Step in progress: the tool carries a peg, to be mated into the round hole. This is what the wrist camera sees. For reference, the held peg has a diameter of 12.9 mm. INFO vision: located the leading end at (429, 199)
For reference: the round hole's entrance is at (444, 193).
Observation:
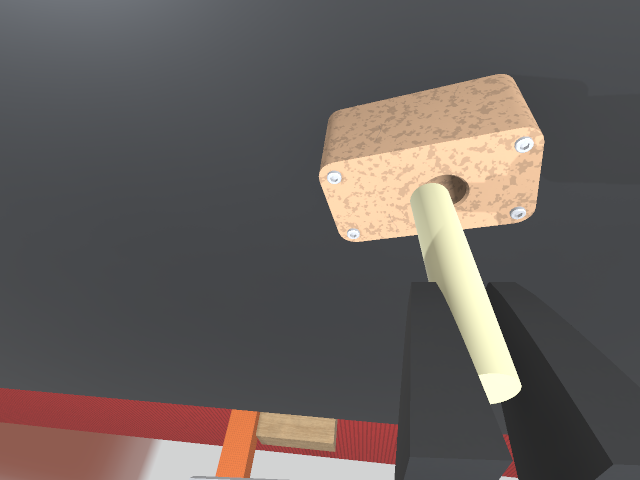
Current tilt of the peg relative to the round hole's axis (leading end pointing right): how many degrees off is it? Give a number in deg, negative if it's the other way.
-5
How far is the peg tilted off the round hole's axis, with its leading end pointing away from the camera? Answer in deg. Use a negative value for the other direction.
5
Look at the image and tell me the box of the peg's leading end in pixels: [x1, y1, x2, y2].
[410, 183, 449, 214]
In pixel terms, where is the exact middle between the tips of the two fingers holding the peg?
(458, 291)
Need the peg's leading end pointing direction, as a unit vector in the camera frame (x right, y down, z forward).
[0.05, -0.65, 0.76]
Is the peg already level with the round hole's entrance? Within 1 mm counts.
yes
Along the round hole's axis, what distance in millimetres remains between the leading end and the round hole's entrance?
1 mm
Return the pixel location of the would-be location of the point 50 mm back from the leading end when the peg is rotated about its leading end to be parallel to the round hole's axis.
(447, 333)
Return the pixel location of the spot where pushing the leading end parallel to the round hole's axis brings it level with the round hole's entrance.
(429, 197)
